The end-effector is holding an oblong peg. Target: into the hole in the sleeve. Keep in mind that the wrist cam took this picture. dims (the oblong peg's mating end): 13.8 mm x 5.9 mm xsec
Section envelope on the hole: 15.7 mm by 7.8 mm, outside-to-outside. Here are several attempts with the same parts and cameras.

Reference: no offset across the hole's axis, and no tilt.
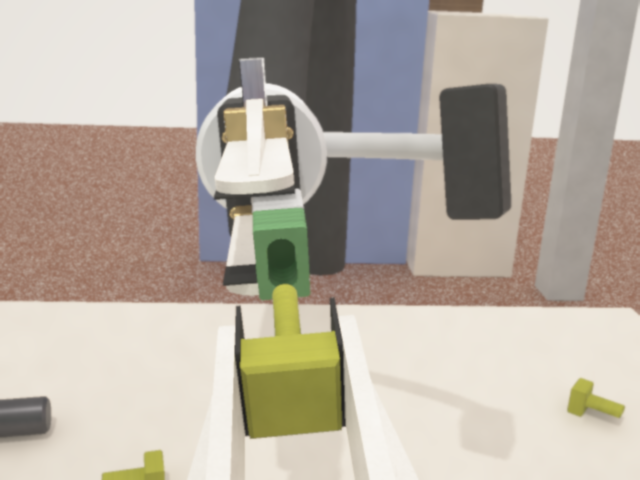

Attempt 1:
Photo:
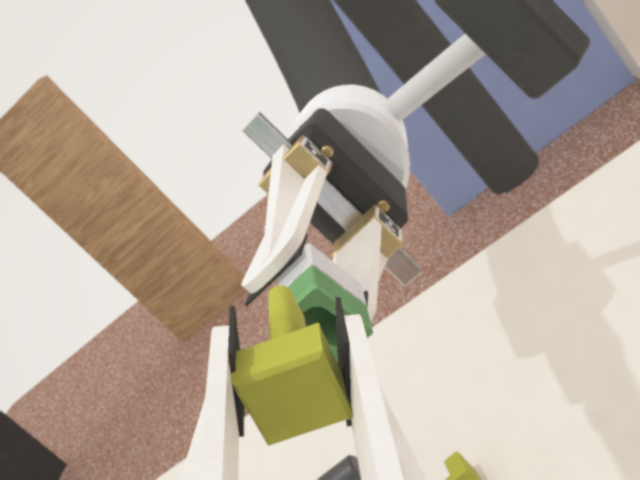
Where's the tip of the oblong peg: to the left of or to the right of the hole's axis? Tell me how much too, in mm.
9.5 mm left

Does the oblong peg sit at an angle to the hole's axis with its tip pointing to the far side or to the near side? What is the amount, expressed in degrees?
0°
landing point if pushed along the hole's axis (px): [285, 289]
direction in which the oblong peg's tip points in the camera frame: [-0.09, -0.49, 0.87]

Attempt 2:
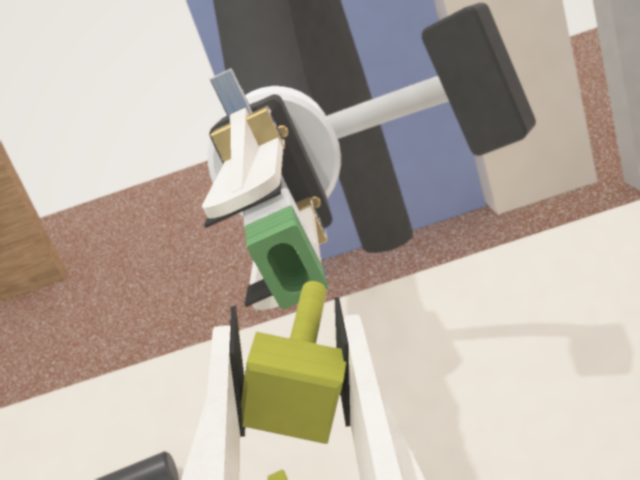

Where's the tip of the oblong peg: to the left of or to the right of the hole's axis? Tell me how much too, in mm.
4.1 mm right

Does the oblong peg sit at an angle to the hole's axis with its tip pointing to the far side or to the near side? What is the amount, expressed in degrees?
4° to the near side
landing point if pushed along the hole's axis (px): [305, 270]
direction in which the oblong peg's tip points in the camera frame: [0.14, -0.57, 0.81]

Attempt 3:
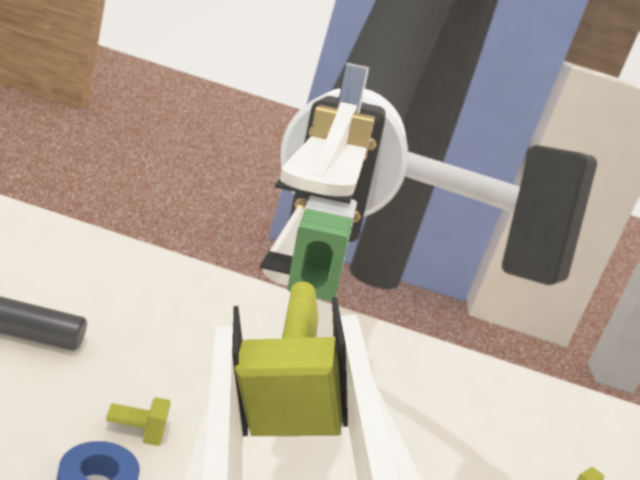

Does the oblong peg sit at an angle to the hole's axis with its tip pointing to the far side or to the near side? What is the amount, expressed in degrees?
3° to the near side
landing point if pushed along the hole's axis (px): [321, 249]
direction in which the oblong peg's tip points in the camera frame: [0.08, -0.54, 0.84]

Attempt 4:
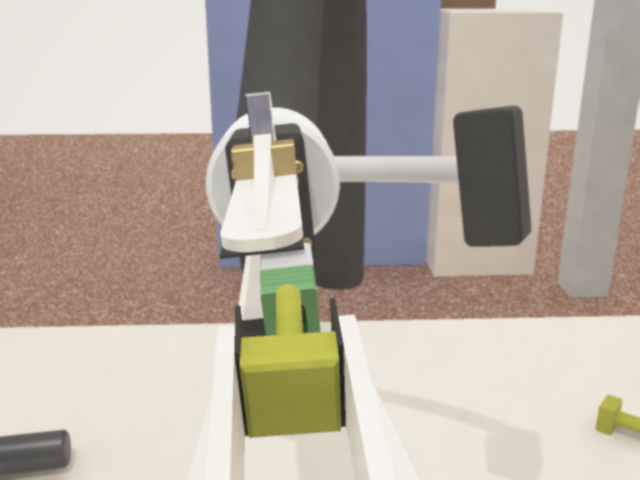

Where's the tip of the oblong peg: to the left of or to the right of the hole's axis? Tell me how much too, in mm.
0.5 mm left

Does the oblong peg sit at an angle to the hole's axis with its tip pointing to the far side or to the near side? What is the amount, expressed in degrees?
0°
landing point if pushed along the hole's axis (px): [288, 295]
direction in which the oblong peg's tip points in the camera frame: [-0.06, -0.49, 0.87]

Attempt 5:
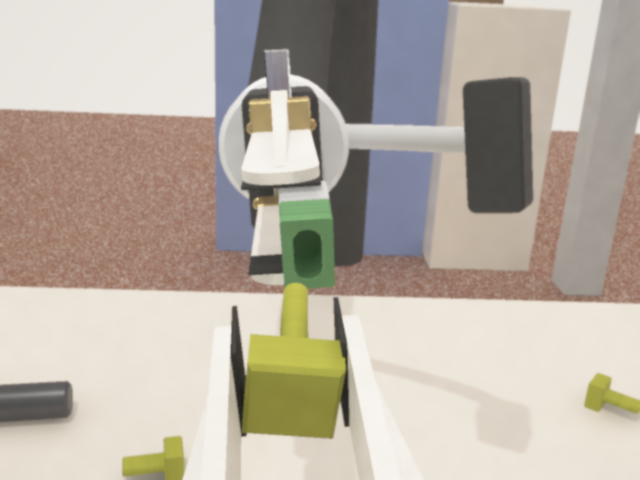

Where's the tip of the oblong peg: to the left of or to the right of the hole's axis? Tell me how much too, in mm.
4.4 mm left

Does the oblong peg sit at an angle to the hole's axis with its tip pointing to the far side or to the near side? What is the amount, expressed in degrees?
1° to the near side
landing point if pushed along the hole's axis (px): [291, 256]
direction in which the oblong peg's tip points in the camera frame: [-0.02, -0.53, 0.85]

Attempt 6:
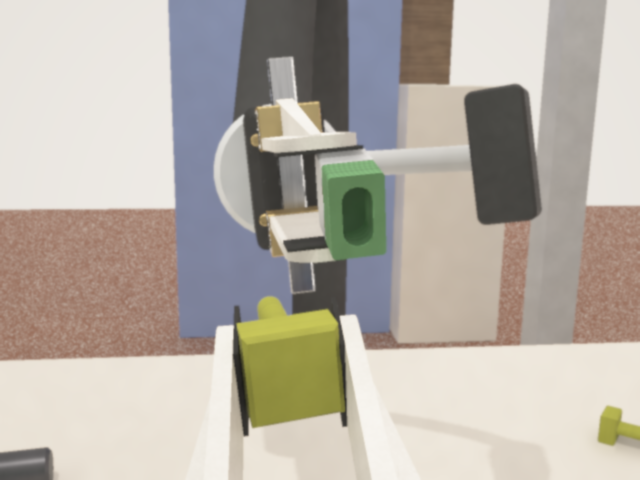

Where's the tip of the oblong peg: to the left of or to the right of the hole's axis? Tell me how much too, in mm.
28.5 mm left

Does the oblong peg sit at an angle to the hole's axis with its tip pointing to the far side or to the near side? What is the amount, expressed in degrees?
9° to the far side
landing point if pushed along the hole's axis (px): [267, 304]
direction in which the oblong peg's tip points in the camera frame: [-0.21, -0.21, 0.95]
